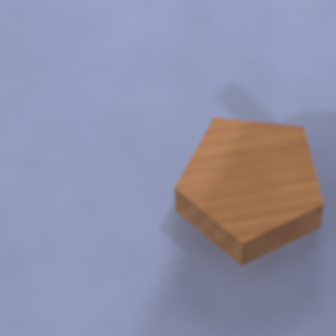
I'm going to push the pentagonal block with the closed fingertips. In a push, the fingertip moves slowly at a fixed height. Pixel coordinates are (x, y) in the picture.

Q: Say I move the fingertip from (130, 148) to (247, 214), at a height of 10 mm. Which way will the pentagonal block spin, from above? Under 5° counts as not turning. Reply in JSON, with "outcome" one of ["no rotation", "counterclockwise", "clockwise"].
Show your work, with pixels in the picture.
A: In the picture, it goes mostly right.
The center of mass is at (251, 186).
The push's line passes below the center of mass.
Pushing right, below the center of mass, turns it counterclockwise.
Answer: {"outcome": "counterclockwise"}
